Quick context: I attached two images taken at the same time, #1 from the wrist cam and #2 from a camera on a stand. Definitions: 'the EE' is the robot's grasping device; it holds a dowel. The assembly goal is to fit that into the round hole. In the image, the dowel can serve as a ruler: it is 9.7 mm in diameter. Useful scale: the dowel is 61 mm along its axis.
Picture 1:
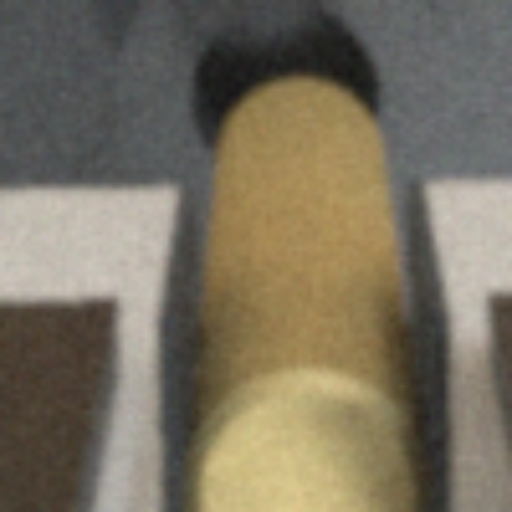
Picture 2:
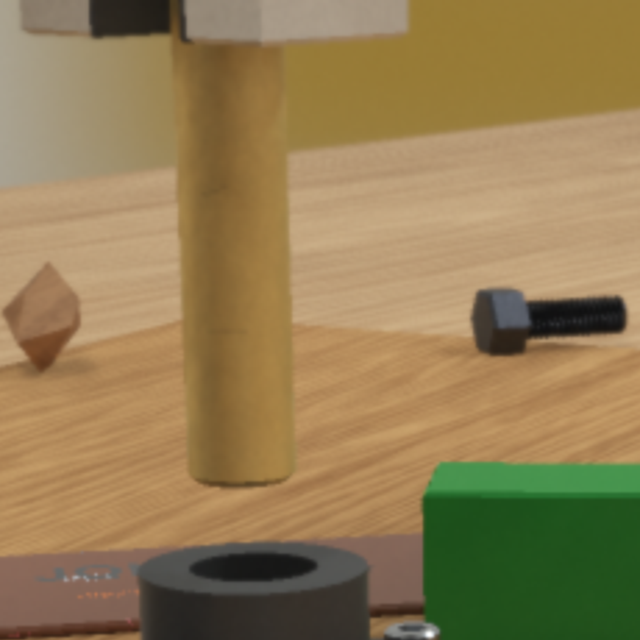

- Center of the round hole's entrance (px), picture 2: [253, 567]
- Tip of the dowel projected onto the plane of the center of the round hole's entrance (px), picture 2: [245, 572]
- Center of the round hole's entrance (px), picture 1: [285, 97]
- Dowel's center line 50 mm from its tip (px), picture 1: [305, 413]
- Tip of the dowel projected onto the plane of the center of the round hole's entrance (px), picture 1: [300, 128]
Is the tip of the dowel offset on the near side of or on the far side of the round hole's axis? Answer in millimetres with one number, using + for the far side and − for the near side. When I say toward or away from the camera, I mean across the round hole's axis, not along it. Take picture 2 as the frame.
-2.0
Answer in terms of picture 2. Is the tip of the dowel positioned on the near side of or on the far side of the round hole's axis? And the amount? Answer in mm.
Near side, 2.0 mm
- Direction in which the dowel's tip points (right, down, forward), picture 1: [0.01, -0.11, 0.99]
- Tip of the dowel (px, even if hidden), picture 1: [300, 158]
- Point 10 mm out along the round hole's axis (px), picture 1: [285, 130]
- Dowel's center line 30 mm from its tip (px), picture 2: [231, 142]
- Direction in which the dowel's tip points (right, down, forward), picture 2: [-0.01, 0.97, 0.26]
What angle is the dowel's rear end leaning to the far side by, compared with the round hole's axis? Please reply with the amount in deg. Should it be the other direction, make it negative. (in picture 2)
0.0
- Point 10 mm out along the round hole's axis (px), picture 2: [250, 459]
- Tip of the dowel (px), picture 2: [242, 478]
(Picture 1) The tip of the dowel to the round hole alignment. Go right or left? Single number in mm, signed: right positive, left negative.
-0.9
